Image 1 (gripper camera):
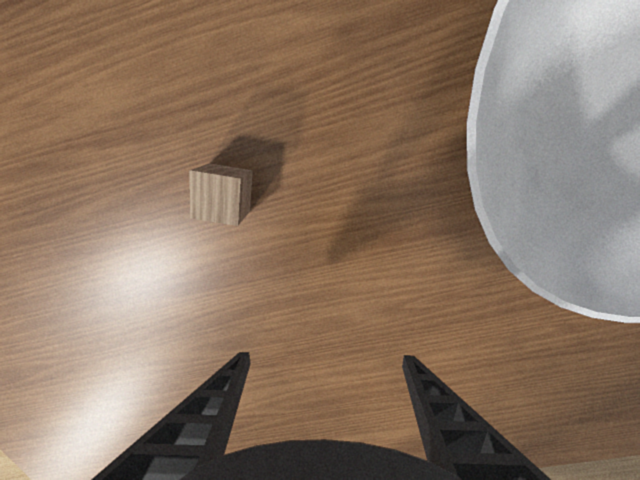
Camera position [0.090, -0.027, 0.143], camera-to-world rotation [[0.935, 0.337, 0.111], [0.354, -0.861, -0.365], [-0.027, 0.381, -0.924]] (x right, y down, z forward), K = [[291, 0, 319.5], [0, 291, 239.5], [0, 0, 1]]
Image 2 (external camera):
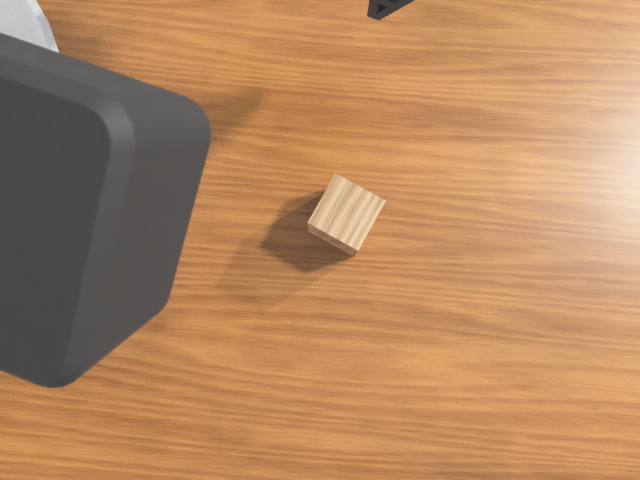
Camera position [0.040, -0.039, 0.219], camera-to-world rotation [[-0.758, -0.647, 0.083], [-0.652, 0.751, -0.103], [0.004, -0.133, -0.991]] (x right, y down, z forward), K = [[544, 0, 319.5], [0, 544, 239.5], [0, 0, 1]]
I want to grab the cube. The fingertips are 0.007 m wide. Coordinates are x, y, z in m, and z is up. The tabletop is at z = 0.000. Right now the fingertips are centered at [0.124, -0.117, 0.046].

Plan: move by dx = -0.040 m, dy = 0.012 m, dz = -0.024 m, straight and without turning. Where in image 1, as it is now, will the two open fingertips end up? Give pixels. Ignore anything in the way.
[188, 278] and [325, 280]

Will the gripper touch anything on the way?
No
